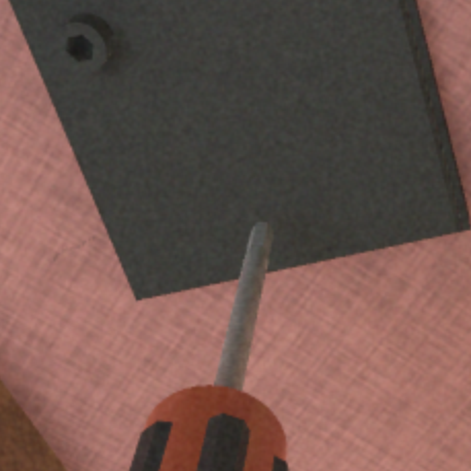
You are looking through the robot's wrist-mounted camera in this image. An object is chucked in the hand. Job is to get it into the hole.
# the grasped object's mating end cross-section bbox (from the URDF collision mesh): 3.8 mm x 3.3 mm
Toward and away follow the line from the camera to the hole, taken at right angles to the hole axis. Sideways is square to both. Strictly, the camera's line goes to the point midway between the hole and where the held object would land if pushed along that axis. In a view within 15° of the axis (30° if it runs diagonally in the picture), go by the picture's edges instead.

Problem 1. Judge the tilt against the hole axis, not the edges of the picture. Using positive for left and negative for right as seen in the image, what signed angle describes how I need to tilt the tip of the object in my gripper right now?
-2°
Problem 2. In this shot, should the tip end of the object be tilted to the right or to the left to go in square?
It should be tilted to the right.
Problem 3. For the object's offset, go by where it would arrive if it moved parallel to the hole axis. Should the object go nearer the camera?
Yes
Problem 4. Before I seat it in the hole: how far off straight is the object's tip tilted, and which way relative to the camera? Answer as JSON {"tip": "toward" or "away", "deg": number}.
{"tip": "away", "deg": 2}
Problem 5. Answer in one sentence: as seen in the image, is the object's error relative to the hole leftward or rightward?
Its error is rightward.
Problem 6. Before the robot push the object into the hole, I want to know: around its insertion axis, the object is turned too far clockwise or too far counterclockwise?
Too far clockwise
